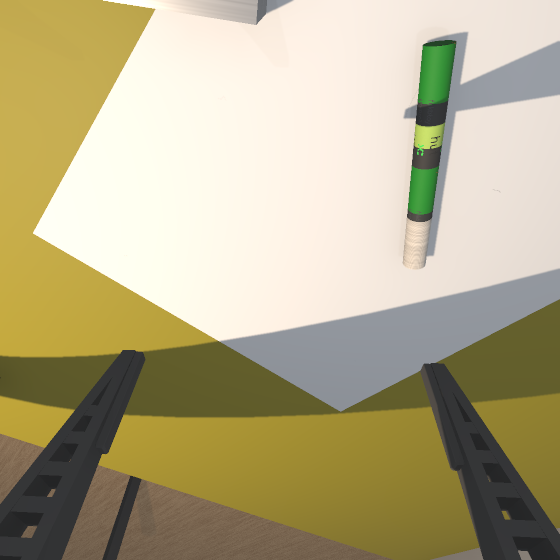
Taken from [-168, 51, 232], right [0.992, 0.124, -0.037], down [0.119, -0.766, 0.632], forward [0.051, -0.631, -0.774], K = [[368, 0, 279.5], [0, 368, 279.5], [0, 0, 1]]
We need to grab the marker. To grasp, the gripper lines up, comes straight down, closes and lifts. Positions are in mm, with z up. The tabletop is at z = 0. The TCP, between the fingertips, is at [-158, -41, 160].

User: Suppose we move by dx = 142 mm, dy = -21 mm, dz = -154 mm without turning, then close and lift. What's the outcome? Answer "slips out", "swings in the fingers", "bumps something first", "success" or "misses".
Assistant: bumps something first

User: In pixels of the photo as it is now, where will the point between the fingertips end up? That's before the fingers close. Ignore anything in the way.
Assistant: [488, 223]
